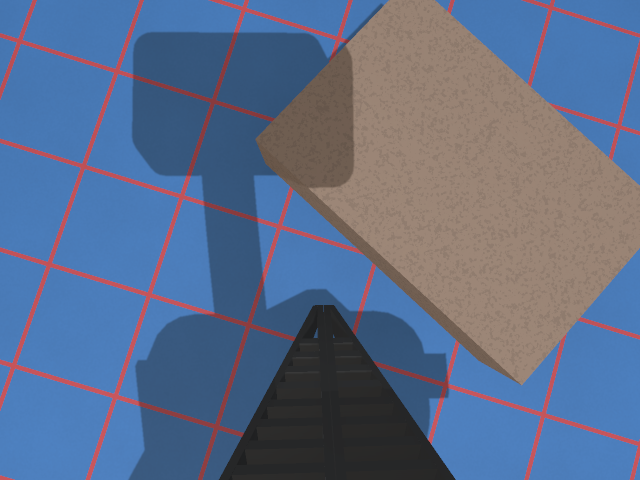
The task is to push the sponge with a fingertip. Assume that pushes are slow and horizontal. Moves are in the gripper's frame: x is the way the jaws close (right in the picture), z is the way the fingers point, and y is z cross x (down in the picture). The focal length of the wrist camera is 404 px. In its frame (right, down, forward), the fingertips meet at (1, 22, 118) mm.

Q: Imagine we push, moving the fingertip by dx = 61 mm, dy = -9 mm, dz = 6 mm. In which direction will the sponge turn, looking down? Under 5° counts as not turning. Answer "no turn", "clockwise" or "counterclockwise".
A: counterclockwise

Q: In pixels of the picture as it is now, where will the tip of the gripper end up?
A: (527, 273)

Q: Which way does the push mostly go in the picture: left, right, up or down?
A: right

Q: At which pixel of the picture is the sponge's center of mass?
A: (447, 185)
